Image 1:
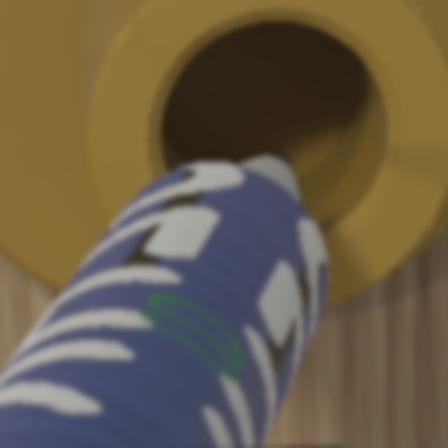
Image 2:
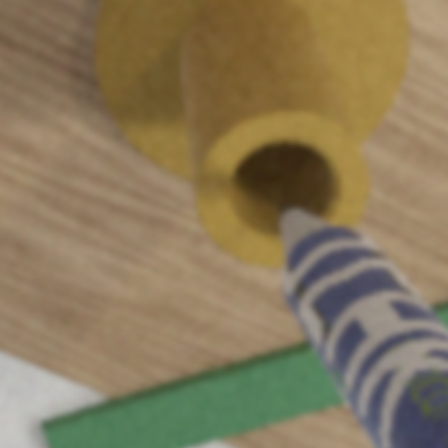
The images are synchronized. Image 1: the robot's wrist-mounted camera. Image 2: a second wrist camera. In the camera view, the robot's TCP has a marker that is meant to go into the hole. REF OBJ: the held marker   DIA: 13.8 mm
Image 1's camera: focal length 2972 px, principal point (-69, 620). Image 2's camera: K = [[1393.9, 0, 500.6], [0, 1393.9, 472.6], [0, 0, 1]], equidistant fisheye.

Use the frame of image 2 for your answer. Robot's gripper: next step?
Swing the marker's tail end 7.6 degrees left and 8.4 degrees away from the camera, pivoting on its leading end. Then guide it straight in.
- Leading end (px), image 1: (280, 161)
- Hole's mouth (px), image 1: (274, 137)
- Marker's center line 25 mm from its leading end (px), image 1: (231, 247)
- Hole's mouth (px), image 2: (282, 192)
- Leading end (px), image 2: (283, 207)
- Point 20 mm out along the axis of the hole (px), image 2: (297, 253)
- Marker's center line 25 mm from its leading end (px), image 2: (320, 260)
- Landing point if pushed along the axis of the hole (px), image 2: (279, 190)
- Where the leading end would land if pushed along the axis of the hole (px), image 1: (274, 145)
